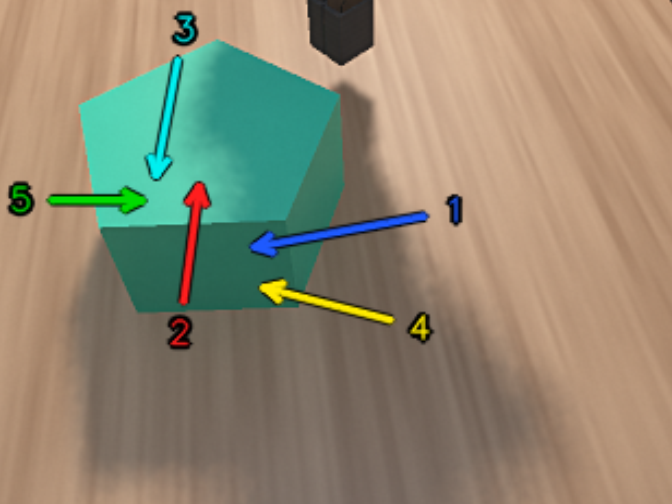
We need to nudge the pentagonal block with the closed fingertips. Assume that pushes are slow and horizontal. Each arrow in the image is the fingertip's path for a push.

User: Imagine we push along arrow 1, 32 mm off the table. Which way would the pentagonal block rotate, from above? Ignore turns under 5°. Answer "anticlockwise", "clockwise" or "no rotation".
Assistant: clockwise

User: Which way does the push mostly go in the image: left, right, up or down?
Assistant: left
